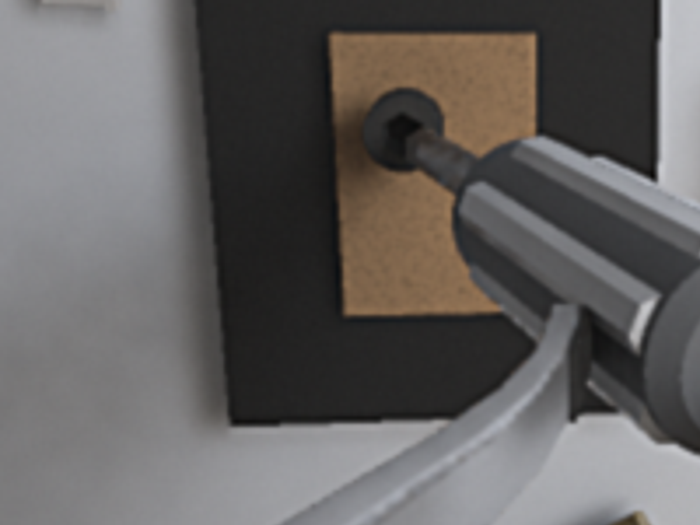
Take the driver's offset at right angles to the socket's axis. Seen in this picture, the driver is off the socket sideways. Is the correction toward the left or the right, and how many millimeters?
Toward the left, 4 mm
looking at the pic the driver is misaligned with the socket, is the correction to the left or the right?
to the left
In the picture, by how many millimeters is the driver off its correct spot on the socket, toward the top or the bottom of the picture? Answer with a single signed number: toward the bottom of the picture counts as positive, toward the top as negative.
+1 mm
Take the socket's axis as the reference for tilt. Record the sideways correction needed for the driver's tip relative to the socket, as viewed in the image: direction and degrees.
Right, 19°
